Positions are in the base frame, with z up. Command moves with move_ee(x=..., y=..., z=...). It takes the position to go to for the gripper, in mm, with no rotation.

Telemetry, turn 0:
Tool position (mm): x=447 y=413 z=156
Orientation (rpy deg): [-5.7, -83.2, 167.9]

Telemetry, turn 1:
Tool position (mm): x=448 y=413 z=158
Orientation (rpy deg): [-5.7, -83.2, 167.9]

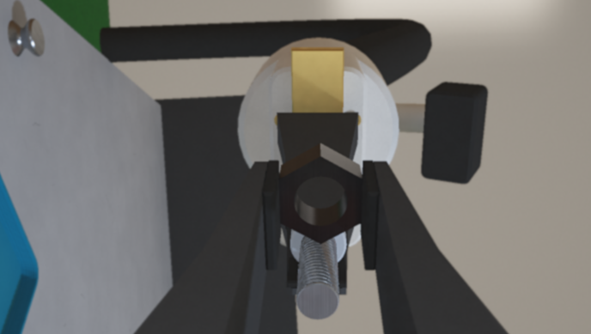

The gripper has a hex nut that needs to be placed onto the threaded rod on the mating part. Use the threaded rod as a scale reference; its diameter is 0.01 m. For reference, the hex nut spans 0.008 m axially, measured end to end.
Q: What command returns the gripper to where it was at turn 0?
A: move_ee(x=447, y=413, z=156)

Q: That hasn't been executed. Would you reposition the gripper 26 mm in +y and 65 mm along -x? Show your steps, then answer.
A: Now at x=448 y=413 z=158
Move by x=-65 y=26 z=0
x: 448 - 65 = 383
y: 413 + 26 = 439
z: 158 + 0 = 158
So: move_ee(x=383, y=439, z=158)
